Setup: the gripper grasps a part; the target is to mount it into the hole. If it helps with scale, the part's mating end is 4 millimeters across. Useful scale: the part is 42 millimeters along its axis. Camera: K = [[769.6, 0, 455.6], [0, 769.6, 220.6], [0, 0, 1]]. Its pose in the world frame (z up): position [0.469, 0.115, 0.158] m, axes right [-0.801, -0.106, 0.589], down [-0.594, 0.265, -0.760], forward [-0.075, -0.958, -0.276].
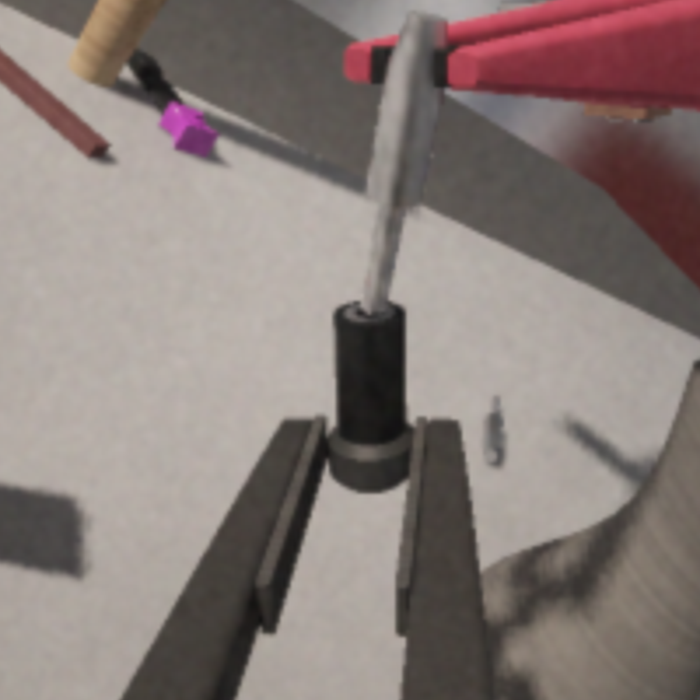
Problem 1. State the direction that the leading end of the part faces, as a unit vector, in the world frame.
[-0.40, -0.10, -0.91]

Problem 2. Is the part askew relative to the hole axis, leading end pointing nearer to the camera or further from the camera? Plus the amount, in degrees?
Further, 9.6°

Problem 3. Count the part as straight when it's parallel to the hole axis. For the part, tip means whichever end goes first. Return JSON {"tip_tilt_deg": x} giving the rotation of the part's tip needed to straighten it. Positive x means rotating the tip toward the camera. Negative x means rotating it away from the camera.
{"tip_tilt_deg": 9.6}

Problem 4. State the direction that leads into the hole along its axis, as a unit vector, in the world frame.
[-0.59, 0.02, -0.81]

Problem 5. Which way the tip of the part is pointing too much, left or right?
It points too much to the left.

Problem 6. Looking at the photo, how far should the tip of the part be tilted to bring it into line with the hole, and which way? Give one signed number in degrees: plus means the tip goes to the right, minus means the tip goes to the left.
10.3°

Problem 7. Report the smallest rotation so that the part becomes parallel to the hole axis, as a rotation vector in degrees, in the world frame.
[6, 12, -4]

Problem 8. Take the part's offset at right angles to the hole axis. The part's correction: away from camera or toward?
Away from the camera.

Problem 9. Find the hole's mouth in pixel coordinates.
(369, 312)

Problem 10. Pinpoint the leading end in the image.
(372, 309)

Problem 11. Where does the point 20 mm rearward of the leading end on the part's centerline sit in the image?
(396, 182)

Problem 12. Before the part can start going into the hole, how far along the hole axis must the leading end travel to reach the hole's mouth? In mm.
1.5 mm

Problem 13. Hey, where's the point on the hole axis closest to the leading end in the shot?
(369, 302)

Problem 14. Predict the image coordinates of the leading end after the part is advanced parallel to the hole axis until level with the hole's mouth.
(372, 319)
